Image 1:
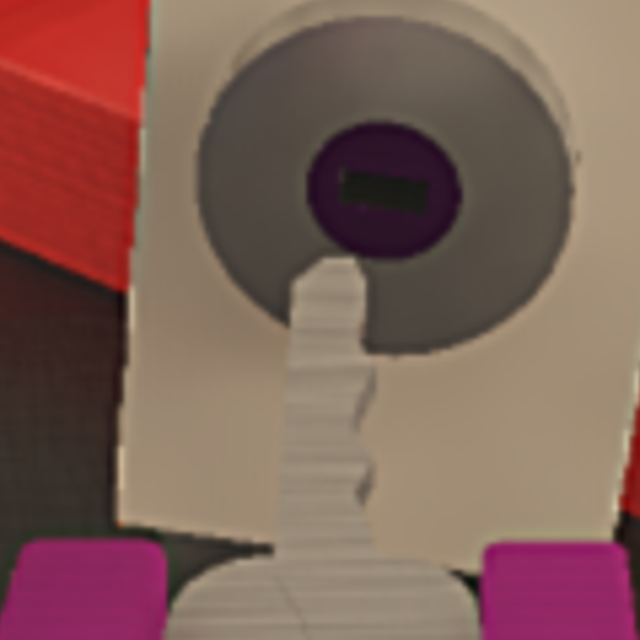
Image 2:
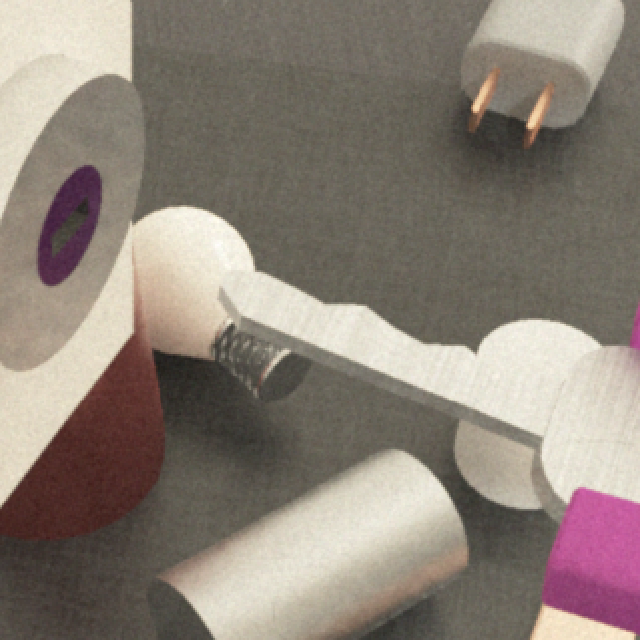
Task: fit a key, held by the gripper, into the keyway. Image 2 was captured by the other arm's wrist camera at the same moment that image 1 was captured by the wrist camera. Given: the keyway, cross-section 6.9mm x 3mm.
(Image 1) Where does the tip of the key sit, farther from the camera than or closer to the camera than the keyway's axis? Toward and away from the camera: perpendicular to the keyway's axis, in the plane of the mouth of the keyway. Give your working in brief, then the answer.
Image 1: tip at (339,270), keyway at (383,191)
Image 2: tip at (222,284), keyway at (69,226)
Let g be the gap along the axis, d the offset away from image 1's camera, and s the offset to the right in image 1
s ≈ -1.9 mm
In image 1 it looks 6.2 mm out along the axis: 0.46 g + 0.89 d + 0.01 s = 6.2
In image 2 it looks 14.8 mm out along the axis: 0.92 g + 0.27 d + 0.29 s = 14.8
Solving: g = 17.3 mm, d = -1.9 mm
Answer: closer

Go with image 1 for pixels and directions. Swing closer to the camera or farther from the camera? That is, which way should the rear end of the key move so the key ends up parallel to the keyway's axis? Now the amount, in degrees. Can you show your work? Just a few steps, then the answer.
Tip at (339,270)
30 mm back along its center line: (327,556)
If it were straight, that would be at (285,503)
The difference has a component of 46.7 px farther from the camera
At about 13.3 px/mm, that's 46.7 / 13.3 = 3.5 mm
Its rear end leans asin(3.5 / 30) = 7° that way, so its tip points closer to the camera
Answer: closer, 7°

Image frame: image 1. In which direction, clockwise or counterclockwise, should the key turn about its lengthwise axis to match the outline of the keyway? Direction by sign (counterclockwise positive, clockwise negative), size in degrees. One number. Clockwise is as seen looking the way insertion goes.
-7

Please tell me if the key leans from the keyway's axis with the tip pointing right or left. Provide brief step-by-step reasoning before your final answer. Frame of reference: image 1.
Tip at (339,270)
30 mm back along its center line: (327,556)
If it were straight, that would be at (285,503)
The difference has a component of 52.4 px right
At about 16.14 px/mm, that's 52.4 / 16.14 = 3.2 mm
Its rear end leans asin(3.2 / 30) = 6° that way, so its tip points left
Answer: left

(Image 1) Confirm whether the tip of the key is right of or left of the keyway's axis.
left
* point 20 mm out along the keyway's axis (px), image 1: (357,317)
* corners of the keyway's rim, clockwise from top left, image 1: (341,169), (429,181), (425,214), (338,202)
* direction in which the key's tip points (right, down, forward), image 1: [-0.01, -0.57, 0.82]
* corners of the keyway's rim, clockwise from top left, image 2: (87,193), (88,216), (52,259), (50,236)
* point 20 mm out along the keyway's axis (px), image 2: (256,298)
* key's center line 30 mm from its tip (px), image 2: (532,408)
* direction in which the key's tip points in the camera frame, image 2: [-0.92, -0.38, 0.11]
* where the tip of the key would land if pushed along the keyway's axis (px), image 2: (59,220)
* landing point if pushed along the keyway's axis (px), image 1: (364,164)

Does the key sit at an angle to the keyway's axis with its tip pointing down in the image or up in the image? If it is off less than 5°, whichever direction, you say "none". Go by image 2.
none
